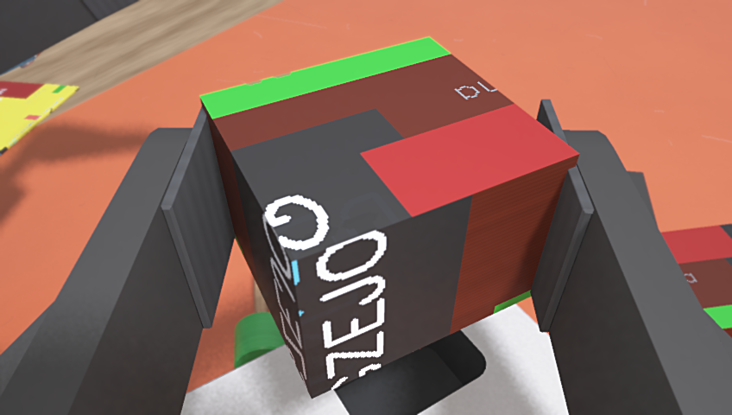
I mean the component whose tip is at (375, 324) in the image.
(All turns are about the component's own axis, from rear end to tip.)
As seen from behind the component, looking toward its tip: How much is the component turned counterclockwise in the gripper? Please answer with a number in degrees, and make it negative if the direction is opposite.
28
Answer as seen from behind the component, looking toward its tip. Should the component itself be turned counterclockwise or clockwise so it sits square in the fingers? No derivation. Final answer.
clockwise
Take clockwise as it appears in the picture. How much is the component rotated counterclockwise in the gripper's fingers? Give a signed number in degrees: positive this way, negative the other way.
28
